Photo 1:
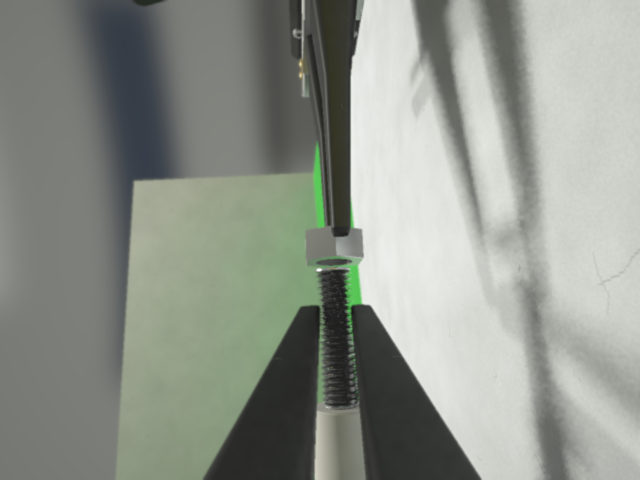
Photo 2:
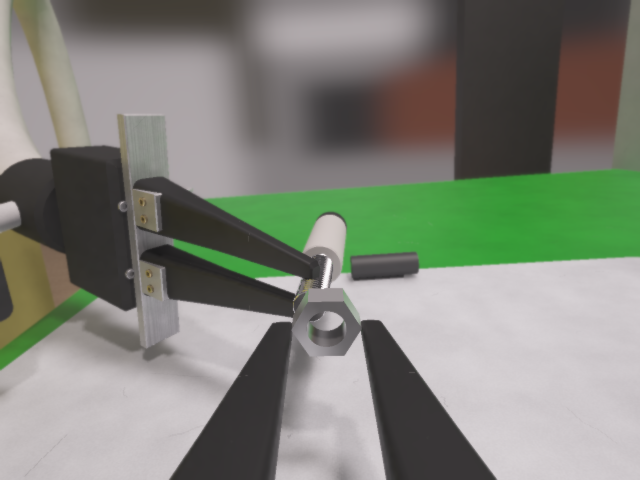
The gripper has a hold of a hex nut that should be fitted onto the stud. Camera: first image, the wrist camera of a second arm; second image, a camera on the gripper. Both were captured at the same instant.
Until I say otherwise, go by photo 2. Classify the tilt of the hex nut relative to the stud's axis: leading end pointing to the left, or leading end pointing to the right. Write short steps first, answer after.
Leading end at (326, 314)
10 mm back along its center line: (326, 329)
If it were straight, that would be at (323, 328)
The difference has a component of 2.9 px to the right
At about 3.2 px/mm, that's 2.9 / 3.2 = 0.9 mm
Its tail end leans asin(0.9 / 10) = 5° that way, so its leading end points to the left
=> Left
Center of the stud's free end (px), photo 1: (332, 268)
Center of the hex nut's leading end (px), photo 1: (334, 262)
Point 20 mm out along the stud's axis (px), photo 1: (328, 209)
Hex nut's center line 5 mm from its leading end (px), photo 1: (333, 248)
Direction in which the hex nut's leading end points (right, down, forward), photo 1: [0.03, 0.97, -0.24]
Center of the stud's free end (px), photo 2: (309, 307)
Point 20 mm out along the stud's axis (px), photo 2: (301, 336)
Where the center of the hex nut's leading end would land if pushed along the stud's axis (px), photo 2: (326, 310)
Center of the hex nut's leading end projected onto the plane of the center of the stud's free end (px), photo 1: (334, 270)

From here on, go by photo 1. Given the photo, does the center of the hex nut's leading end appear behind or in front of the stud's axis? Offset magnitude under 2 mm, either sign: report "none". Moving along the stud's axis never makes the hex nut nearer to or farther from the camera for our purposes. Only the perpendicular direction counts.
Behind

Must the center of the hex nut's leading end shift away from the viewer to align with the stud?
No
